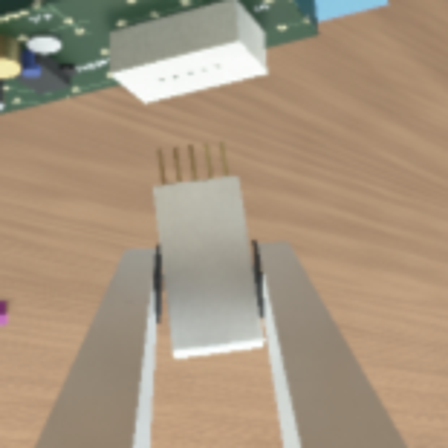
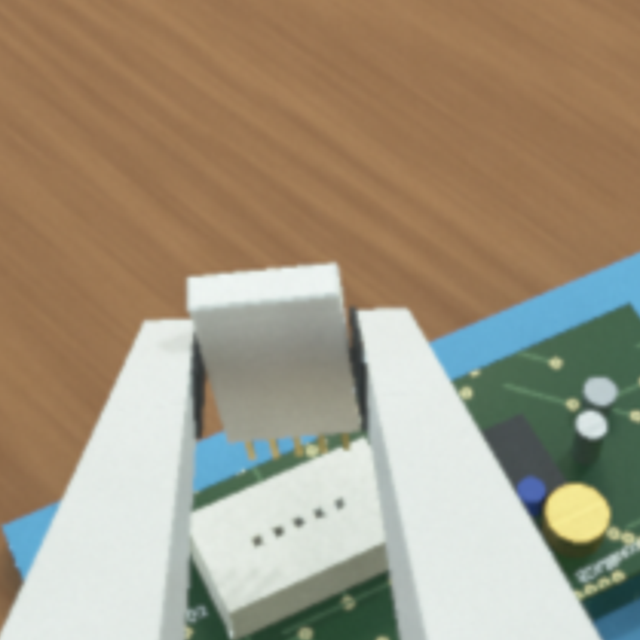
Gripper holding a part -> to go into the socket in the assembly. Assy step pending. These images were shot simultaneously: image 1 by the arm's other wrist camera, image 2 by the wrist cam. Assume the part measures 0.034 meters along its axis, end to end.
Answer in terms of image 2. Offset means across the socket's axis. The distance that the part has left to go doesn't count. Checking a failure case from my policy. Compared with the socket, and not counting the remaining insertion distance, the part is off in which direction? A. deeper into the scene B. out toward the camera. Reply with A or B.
A

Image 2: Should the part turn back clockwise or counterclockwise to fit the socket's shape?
counterclockwise

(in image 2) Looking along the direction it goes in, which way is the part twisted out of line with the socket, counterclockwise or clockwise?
It's twisted 23° clockwise out of line.

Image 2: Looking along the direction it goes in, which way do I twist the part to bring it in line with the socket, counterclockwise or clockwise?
Twist it 23° counterclockwise.

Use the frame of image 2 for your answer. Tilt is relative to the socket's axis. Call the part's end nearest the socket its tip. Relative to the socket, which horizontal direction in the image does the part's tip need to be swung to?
Left

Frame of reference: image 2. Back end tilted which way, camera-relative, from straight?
Toward the camera.

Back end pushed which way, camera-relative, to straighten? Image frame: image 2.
Away from the camera.

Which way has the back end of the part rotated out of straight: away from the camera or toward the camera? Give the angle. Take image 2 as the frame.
Toward the camera, 2°
